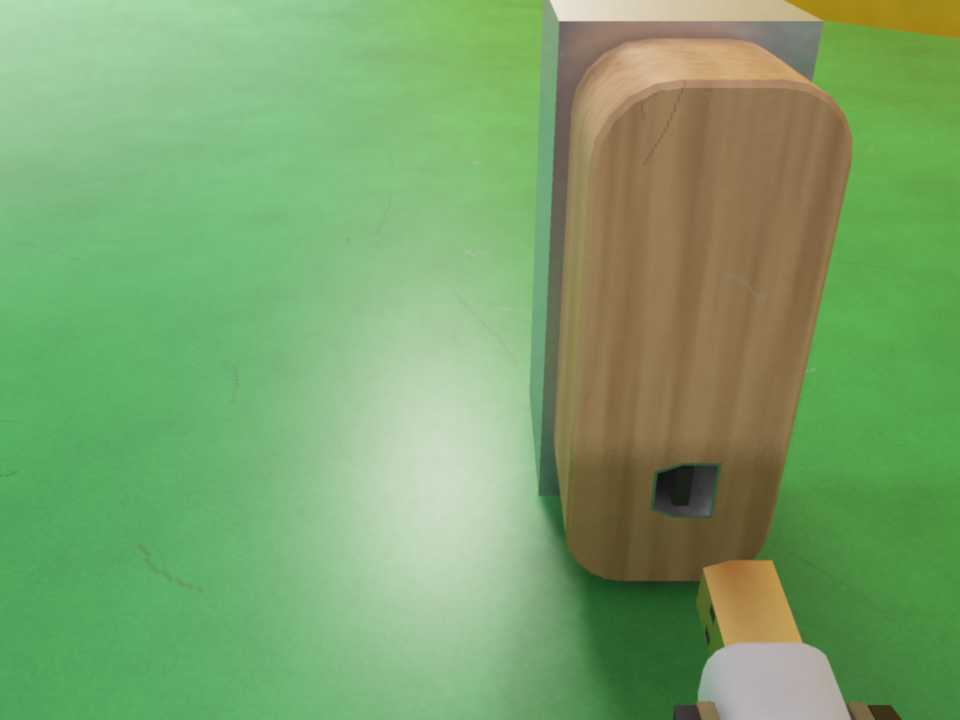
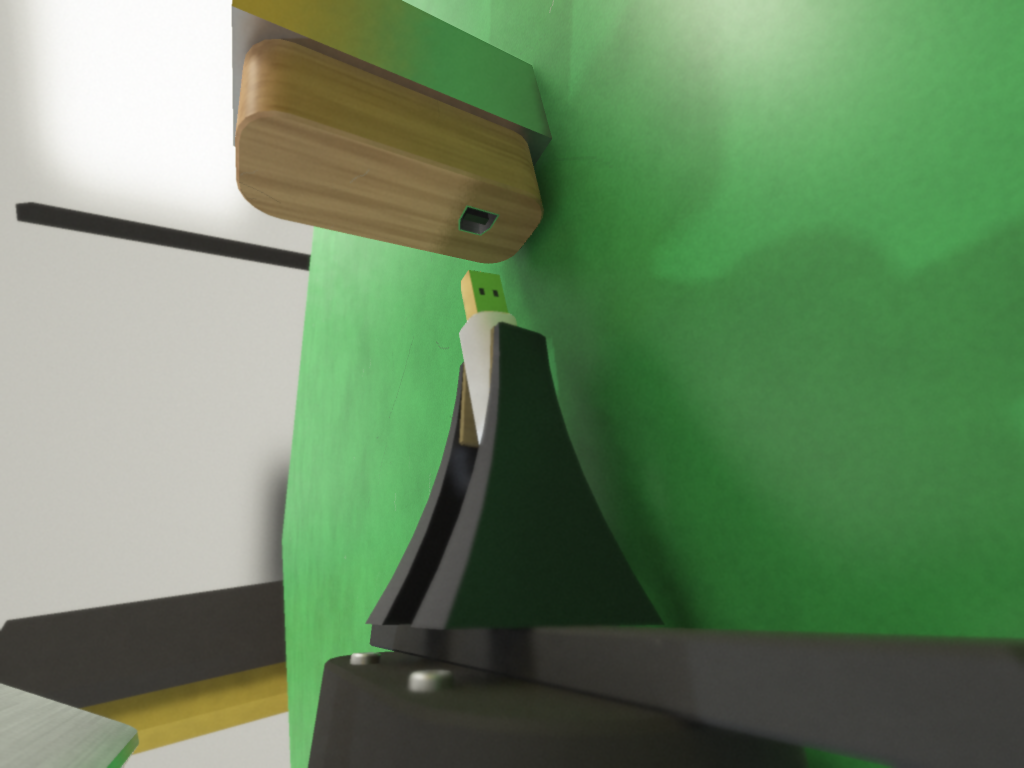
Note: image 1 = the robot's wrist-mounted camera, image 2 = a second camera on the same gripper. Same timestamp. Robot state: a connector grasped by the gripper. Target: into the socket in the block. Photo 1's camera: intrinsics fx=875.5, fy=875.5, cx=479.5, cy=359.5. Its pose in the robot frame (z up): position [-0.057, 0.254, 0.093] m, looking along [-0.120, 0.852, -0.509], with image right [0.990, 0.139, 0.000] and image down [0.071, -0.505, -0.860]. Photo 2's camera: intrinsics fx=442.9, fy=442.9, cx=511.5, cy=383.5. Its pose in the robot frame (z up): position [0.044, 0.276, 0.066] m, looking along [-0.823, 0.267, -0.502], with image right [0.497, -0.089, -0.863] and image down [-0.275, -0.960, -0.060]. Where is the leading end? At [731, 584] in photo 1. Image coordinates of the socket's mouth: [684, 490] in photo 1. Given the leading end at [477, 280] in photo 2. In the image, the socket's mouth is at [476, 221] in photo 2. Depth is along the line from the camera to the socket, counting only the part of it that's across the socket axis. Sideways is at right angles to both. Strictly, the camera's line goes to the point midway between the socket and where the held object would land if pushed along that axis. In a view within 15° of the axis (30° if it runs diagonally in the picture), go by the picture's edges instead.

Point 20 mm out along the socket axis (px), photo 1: [720, 604]
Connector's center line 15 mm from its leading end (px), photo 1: [768, 703]
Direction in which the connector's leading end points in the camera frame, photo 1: [0.00, -0.55, 0.83]
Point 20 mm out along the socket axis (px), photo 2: [487, 286]
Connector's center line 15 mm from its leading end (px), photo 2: [489, 336]
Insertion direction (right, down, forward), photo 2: [-0.16, -0.91, 0.38]
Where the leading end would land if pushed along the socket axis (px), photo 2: [467, 216]
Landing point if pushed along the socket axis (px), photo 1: [694, 473]
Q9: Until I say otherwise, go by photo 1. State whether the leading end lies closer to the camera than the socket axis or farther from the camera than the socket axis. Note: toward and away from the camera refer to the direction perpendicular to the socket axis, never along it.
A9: Closer
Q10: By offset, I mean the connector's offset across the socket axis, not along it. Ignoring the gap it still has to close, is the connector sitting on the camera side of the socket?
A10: Yes
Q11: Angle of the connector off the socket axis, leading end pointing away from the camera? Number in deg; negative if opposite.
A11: -3
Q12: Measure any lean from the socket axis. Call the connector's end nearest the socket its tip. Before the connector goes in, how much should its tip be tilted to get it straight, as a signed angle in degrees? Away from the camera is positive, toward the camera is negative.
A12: +3°
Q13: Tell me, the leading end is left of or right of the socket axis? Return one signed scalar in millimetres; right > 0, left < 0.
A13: +1.9
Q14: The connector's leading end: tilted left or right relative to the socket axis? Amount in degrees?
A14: Right, 1°
